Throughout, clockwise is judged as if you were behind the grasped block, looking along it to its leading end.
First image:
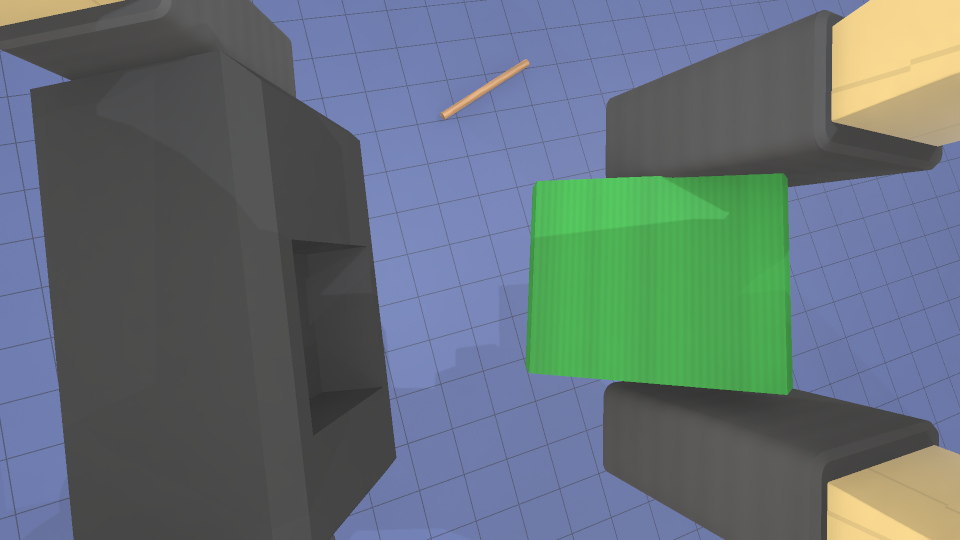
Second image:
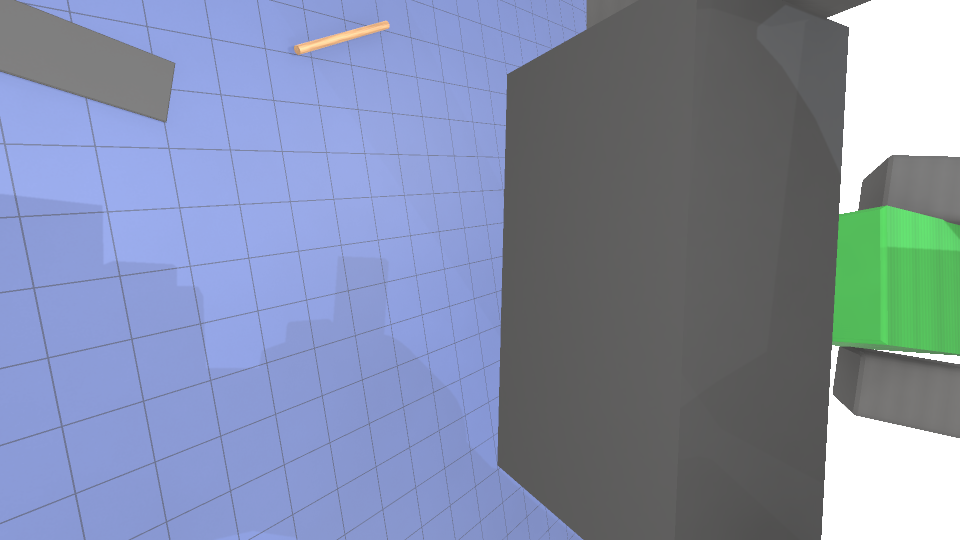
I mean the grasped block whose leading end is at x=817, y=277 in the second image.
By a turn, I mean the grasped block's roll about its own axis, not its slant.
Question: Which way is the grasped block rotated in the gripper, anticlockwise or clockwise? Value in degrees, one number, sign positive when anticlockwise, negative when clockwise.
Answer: -8
